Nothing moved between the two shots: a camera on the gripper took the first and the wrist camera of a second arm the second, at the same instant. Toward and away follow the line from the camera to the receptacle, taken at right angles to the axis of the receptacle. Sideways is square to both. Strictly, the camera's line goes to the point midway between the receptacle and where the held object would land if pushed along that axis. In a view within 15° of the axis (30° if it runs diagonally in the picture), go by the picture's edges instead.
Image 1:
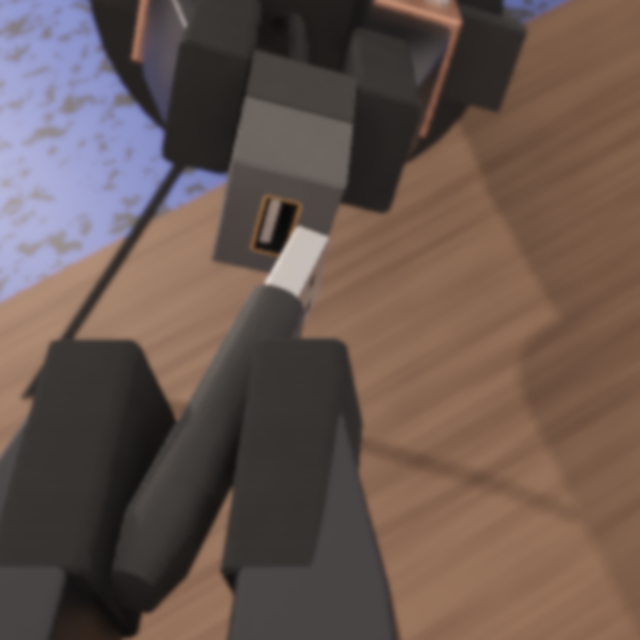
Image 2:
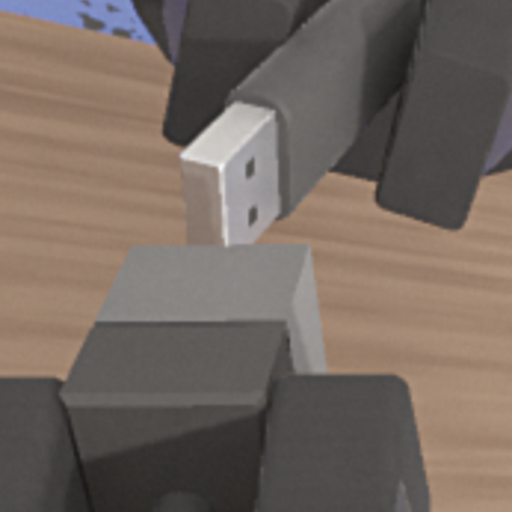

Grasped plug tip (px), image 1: (309, 260)
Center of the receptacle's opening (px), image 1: (275, 227)
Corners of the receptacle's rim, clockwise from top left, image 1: (266, 196), (299, 204), (283, 255), (252, 248)
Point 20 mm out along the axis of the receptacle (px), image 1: (258, 335)
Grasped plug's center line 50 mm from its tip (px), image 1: (144, 571)
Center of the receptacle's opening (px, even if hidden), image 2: (240, 353)
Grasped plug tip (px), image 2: (203, 215)
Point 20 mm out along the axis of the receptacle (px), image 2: (276, 247)
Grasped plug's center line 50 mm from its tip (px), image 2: (395, 14)
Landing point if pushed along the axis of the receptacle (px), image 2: (177, 277)
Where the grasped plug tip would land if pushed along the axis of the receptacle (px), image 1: (317, 198)

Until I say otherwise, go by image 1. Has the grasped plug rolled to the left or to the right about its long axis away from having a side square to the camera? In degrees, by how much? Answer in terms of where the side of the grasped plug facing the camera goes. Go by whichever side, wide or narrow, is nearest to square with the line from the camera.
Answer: Left, 12°

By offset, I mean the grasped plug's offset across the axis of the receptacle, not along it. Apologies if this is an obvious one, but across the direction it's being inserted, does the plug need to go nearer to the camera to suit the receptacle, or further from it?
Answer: further

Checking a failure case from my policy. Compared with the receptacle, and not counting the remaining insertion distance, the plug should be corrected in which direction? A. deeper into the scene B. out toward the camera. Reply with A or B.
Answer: A

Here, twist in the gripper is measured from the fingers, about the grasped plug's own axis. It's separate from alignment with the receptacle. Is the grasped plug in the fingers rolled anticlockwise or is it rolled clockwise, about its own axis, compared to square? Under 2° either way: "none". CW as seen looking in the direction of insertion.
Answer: Clockwise

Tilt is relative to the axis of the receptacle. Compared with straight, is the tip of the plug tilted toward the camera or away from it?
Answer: The tip is tilted 3° away from the camera.

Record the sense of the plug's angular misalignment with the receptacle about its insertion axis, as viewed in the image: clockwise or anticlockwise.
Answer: anticlockwise

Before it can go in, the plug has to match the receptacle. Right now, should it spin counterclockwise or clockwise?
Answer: clockwise

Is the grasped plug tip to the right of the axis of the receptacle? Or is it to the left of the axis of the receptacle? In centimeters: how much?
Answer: Right, 0.5 cm

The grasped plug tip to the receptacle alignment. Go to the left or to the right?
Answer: Left

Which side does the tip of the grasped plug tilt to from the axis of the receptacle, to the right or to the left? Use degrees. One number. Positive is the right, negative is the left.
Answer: 15

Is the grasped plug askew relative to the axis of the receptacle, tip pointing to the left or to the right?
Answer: Right

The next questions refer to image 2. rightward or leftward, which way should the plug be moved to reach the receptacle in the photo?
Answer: rightward

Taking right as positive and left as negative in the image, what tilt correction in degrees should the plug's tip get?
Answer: 13°

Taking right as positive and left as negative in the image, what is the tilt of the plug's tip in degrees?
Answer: -13°
